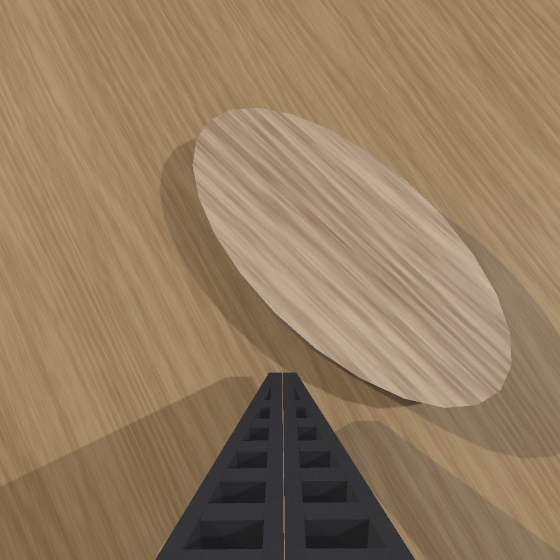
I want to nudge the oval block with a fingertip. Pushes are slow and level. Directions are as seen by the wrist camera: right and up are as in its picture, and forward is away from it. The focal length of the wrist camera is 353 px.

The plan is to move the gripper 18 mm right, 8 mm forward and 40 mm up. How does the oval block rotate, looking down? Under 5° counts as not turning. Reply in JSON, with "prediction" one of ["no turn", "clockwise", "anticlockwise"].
{"prediction": "no turn"}

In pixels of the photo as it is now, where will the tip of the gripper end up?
(335, 263)

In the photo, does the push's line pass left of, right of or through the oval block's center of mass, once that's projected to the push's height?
Through it
